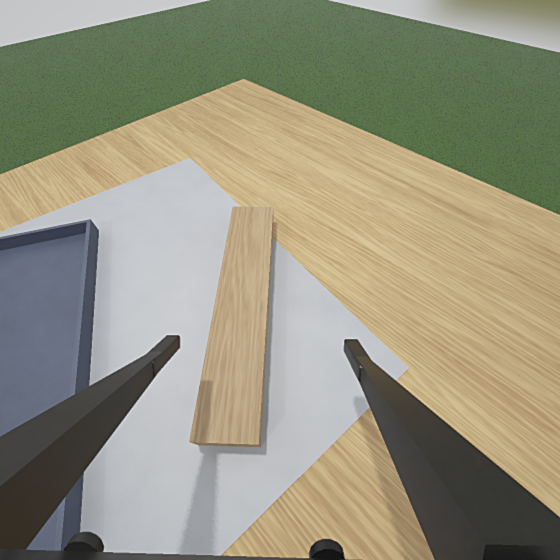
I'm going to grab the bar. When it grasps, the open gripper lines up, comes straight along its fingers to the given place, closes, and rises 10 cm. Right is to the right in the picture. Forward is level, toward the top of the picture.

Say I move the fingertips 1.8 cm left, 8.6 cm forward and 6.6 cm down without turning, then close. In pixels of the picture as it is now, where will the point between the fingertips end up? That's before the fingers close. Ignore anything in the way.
[248, 279]

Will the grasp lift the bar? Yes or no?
Yes
